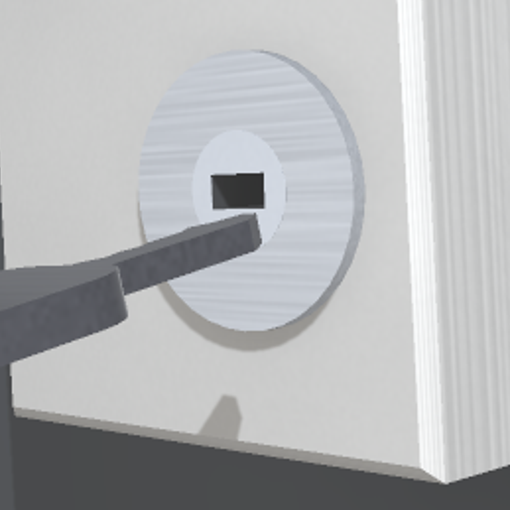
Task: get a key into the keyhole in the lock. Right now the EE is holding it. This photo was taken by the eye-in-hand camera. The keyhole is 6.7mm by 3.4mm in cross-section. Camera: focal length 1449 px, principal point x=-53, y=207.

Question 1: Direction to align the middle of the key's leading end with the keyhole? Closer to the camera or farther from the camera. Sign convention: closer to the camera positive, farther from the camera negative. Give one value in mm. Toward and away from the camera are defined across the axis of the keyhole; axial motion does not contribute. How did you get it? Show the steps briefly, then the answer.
Tip at x=251, y=228, keyhole at x=237, y=191
Gap along the axis ≈ 11.1 mm
Pushed straight in, it lands at x=333, y=220
Its miss has a component of 92.1 px closer to the camera
Scale that way ≈ 8.33 px/mm
Offset = 92.1 / 8.33 = 11.1 mm
Answer: -11.1
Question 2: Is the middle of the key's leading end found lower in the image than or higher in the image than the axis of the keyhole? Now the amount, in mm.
3.5 mm lower
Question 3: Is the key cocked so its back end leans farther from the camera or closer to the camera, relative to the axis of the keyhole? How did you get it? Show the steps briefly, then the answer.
Tip at x=251, y=228
20 mm back along its center line: x=73, y=287
If it were straight, that would be at x=80, y=246
The difference has a component of 14.0 px farther from the camera
At about 8.49 px/mm, that's 14.0 / 8.49 = 1.6 mm
Its back end leans asin(1.6 / 20) = 5° that way, so its tip points closer to the camera
Answer: Farther
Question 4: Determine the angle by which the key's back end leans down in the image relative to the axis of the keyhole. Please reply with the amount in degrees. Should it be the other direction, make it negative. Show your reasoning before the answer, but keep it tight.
Tip at x=251, y=228
20 mm back along its center line: x=73, y=287
If it were straight, that would be at x=80, y=246
The difference has a component of 40.6 px down in the image
At about 12.68 px/mm, that's 40.6 / 12.68 = 3.2 mm
Its back end leans asin(3.2 / 20) = 9° that way, so its tip points up in the image
Answer: 9
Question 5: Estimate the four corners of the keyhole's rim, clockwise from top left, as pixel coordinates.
x=211, y=174, x=263, y=172, x=265, y=208, x=212, y=209
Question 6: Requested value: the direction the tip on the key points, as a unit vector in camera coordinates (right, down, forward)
[0.82, -0.23, 0.53]
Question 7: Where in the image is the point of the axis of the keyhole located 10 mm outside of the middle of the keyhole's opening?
x=165, y=197
